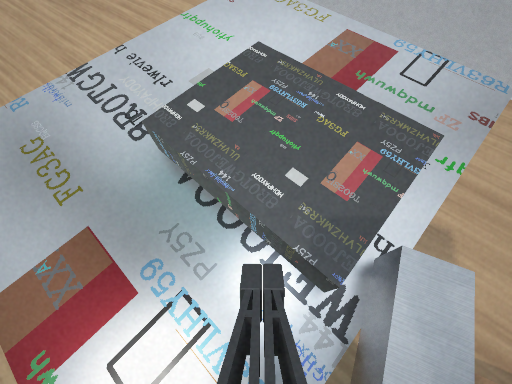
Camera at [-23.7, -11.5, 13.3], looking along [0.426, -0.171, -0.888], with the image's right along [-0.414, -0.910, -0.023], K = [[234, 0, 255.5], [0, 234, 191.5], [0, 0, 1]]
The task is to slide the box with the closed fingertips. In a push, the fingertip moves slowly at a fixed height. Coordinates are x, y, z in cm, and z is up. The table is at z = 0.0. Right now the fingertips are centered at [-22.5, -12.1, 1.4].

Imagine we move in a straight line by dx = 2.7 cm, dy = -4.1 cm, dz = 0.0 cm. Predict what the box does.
It slides, and turns counterclockwise by about 15° (seen from above).

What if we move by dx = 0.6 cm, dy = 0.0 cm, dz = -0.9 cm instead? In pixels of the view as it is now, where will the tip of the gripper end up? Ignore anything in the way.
[257, 271]

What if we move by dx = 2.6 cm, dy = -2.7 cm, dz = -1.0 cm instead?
[285, 219]
